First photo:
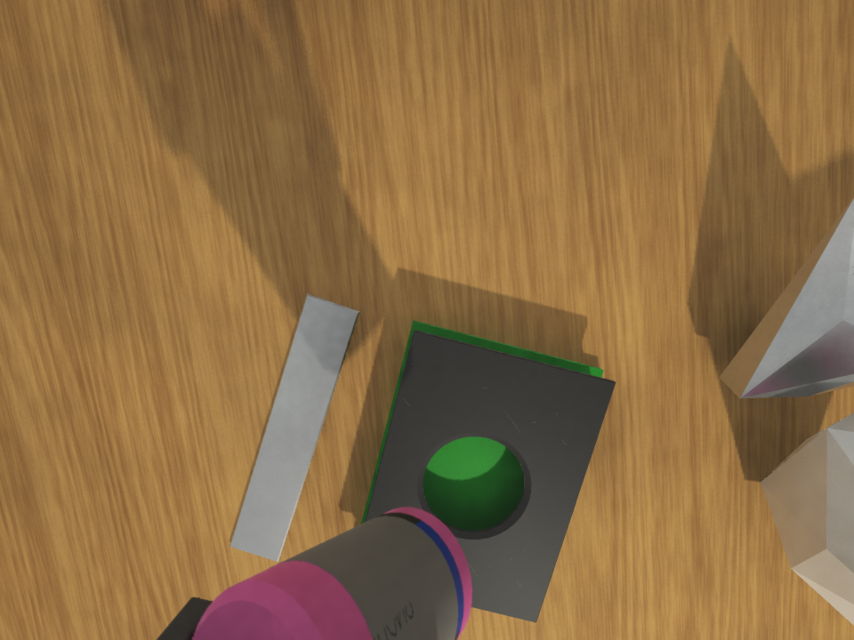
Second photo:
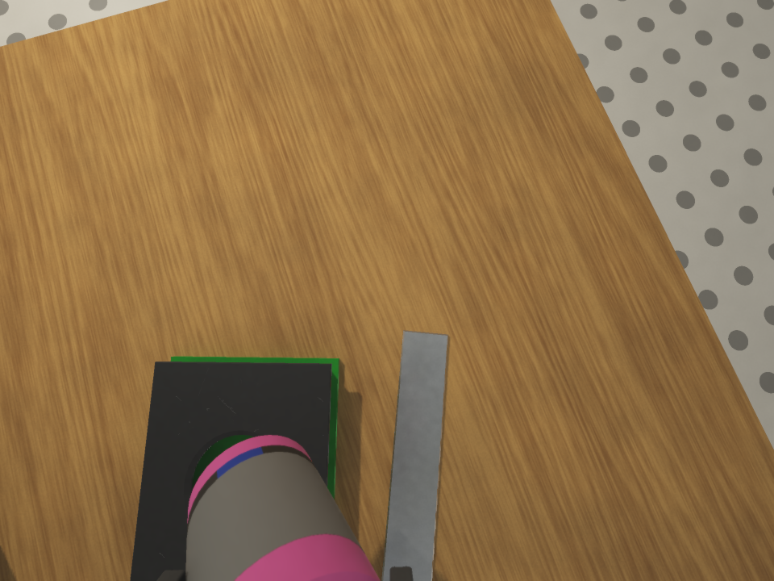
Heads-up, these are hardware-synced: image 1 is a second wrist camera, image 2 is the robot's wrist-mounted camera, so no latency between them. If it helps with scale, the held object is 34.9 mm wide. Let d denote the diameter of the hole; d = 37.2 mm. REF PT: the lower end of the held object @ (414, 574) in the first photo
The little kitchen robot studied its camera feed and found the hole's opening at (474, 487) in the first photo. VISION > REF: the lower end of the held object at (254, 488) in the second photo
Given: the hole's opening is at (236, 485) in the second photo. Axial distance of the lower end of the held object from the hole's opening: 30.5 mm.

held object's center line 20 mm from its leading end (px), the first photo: (374, 609)
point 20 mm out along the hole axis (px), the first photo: (482, 525)
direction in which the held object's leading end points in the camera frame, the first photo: [0.43, 0.22, 0.88]
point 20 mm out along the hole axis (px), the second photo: (210, 512)
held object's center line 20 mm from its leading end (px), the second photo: (267, 536)
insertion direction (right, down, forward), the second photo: [-0.02, 0.15, 0.99]
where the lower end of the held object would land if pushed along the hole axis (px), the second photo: (284, 453)
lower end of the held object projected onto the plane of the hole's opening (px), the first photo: (418, 505)
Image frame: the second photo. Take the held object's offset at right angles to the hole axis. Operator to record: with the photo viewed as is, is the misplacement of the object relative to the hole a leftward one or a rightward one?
Rightward
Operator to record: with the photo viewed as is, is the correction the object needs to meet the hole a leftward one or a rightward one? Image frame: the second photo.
Leftward
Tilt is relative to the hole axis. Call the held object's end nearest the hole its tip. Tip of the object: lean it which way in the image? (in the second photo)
Right
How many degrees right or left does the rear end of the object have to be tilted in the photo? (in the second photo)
29° left.
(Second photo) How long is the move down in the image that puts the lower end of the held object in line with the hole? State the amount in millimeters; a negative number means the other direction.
11.7
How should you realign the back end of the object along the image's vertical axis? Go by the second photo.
Tilt it up
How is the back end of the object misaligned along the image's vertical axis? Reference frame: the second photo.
Tilted down
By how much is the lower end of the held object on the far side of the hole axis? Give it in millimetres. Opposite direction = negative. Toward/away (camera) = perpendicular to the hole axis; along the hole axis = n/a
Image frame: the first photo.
5.7
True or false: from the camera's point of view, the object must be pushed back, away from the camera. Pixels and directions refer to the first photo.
False
